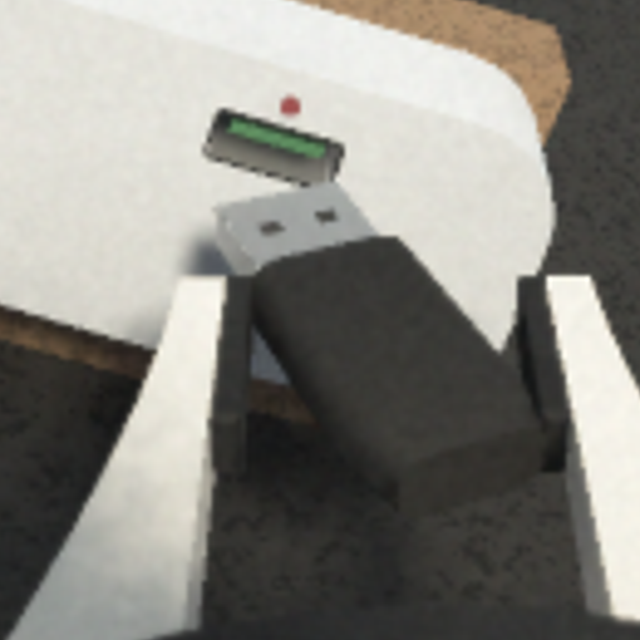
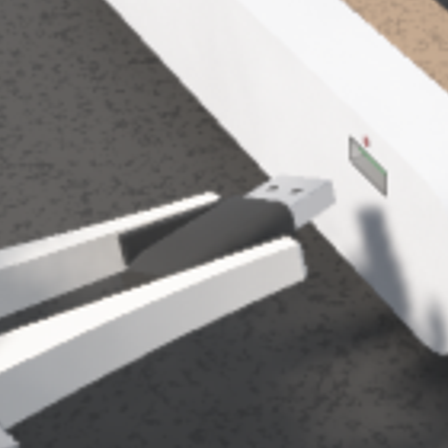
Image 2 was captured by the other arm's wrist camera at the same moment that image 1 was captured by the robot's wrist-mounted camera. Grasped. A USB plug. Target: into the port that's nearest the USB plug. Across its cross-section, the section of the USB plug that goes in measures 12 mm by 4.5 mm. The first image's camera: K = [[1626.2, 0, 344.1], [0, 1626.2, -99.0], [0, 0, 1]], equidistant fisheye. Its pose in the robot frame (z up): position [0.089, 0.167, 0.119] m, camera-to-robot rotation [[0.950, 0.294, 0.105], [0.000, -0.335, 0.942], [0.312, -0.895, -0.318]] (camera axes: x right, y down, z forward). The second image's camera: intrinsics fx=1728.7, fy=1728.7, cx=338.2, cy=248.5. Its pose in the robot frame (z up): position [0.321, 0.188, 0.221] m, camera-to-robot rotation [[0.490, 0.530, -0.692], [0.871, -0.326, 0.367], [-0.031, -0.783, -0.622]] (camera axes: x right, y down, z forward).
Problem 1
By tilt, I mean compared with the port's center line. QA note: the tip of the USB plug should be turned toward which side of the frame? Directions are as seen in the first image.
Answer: Right
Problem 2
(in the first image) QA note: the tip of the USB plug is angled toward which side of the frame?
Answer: Left
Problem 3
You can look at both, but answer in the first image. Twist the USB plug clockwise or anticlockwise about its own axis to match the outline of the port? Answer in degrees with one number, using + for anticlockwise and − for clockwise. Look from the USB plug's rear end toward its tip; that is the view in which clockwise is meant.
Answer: -18
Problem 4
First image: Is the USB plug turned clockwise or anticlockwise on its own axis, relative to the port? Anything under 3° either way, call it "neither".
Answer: anticlockwise
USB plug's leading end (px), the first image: (276, 212)
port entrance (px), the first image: (274, 150)
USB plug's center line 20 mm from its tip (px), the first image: (364, 330)
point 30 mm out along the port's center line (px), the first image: (260, 321)
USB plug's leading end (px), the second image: (308, 188)
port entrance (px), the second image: (367, 166)
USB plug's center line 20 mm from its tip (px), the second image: (232, 237)
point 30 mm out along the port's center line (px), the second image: (213, 221)
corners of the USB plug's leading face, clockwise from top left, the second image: (279, 173), (332, 178), (337, 203), (285, 197)
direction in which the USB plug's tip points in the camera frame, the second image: [0.61, -0.43, 0.66]
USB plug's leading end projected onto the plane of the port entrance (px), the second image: (369, 166)
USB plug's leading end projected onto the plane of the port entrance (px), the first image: (281, 149)
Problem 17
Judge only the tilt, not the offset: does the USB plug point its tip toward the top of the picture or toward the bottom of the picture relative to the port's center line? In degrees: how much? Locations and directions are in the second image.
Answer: 10° up
